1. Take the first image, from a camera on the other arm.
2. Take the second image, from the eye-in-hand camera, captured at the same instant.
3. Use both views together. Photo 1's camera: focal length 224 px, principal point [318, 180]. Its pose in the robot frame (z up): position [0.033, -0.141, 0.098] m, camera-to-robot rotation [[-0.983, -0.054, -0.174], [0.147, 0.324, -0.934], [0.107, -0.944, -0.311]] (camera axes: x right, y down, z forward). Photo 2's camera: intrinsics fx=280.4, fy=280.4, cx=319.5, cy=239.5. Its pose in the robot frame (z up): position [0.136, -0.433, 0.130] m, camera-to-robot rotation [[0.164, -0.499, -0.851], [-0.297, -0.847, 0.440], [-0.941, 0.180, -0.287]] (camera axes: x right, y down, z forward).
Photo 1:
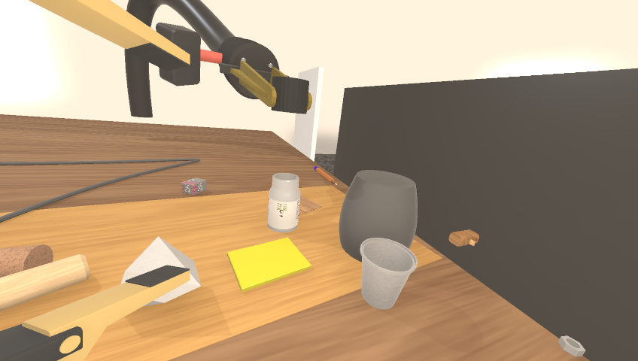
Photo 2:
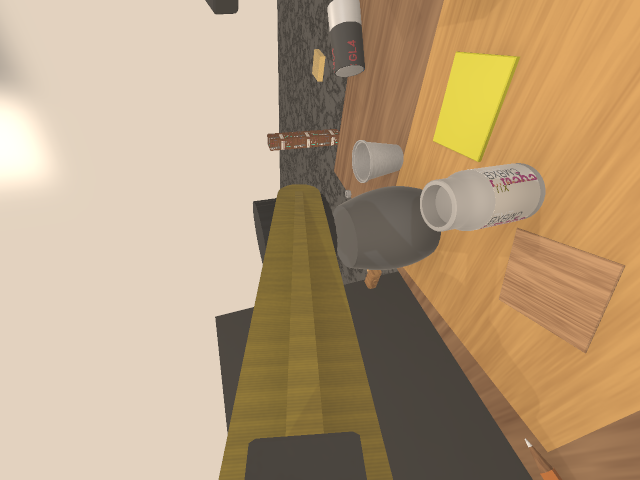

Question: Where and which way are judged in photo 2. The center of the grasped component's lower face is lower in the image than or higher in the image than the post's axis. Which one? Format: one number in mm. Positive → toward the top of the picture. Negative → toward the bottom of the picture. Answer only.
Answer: -1.3
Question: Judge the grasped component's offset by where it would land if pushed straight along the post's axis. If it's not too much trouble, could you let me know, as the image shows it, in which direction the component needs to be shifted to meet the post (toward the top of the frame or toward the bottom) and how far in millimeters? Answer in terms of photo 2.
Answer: Toward the top of the frame, 1.3 mm
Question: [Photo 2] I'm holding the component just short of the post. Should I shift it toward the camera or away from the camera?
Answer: I should shift it away from the camera.
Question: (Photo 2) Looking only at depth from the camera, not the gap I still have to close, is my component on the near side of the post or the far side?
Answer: It's on the near side.
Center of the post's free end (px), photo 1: [285, 176]
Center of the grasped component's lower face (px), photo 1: [289, 111]
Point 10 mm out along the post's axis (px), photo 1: [286, 167]
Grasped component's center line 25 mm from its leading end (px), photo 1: [290, 84]
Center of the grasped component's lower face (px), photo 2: [323, 229]
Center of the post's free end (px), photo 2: [436, 206]
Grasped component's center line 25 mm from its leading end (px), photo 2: [270, 238]
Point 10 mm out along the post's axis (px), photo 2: [420, 209]
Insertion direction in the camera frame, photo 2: [0.94, -0.18, 0.29]
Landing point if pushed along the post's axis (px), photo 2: [438, 208]
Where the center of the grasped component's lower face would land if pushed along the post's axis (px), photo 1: [285, 175]
